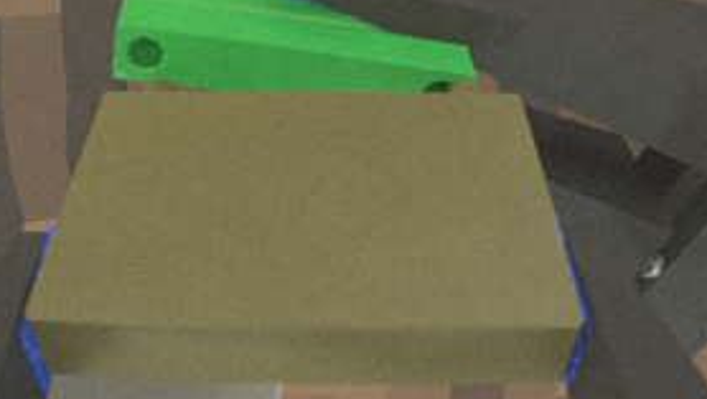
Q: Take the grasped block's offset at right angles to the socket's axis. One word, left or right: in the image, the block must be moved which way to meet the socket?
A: left
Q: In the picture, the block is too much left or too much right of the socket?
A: Too much right
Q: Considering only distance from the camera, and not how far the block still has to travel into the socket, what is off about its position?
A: It is too far from the camera
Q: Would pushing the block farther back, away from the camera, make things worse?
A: Yes
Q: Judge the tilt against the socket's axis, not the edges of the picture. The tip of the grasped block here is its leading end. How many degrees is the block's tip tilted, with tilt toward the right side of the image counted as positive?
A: 3°
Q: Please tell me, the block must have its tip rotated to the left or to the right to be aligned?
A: To the left.
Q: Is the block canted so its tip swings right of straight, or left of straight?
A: Right
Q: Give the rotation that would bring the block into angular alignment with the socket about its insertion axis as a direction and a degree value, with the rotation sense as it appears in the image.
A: clockwise 11 deg
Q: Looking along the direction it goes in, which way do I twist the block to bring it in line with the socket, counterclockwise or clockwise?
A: Twist it 11° clockwise.
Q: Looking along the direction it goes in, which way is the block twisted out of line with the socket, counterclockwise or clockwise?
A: It's twisted 11° counterclockwise out of line.
